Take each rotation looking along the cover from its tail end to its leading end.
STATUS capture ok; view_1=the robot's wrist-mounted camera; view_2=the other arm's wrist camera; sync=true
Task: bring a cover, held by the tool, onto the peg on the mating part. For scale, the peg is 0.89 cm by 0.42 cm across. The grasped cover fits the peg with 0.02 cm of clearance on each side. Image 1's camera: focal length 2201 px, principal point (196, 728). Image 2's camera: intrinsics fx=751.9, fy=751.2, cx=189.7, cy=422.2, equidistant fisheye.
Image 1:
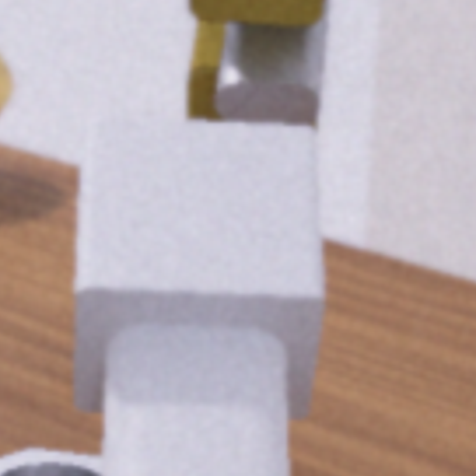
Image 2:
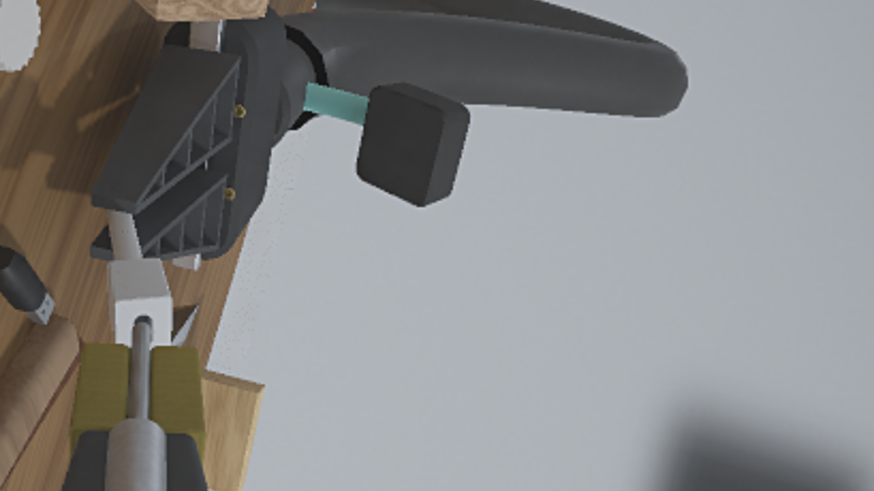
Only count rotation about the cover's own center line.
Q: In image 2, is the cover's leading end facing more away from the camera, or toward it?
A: Toward
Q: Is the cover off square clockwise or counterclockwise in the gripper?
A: Clockwise
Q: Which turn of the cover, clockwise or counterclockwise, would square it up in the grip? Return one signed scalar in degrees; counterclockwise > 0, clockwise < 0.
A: +3
